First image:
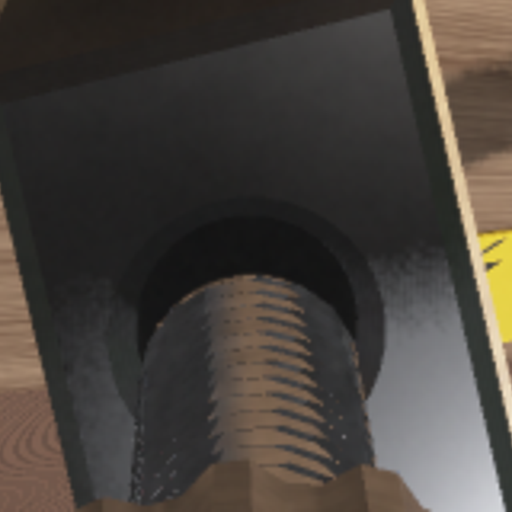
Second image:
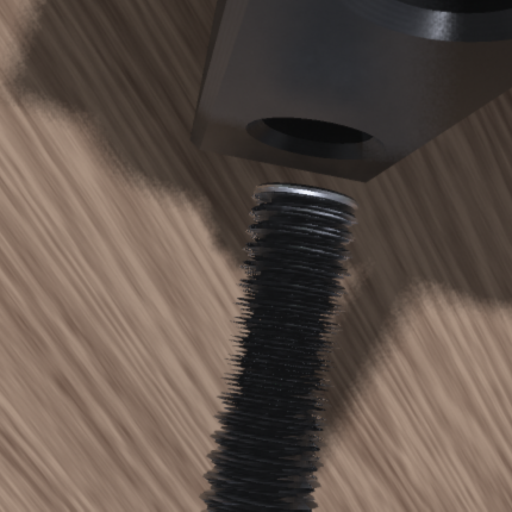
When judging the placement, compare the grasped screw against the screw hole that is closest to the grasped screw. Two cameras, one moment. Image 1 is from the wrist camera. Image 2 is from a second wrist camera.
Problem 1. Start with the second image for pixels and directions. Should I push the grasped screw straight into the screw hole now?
Yes. It's lined up and straight, so guide it straight in.

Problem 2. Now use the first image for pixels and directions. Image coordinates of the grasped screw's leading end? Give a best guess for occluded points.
(249, 378)

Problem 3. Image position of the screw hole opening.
(247, 334)

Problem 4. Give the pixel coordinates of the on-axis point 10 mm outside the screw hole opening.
(249, 386)

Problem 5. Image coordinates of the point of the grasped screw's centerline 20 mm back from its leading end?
(254, 502)

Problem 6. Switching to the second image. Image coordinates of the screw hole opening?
(315, 139)

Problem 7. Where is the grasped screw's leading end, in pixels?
(306, 195)

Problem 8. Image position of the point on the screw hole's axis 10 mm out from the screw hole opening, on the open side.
(305, 206)

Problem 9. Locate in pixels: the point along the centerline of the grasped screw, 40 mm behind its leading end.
(260, 486)

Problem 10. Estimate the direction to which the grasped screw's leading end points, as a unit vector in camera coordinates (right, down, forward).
[0.16, -0.96, 0.24]

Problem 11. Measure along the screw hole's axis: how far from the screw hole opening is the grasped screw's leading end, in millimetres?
8 mm

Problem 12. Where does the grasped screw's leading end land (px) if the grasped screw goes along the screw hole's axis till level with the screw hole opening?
(315, 139)

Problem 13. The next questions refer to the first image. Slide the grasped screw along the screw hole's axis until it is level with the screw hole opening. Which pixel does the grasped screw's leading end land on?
(247, 335)
